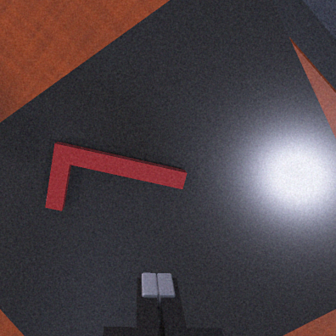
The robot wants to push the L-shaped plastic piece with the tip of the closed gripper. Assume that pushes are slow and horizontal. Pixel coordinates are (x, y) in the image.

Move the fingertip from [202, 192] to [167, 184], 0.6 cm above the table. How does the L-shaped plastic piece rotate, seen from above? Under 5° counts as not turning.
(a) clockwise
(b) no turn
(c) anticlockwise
b
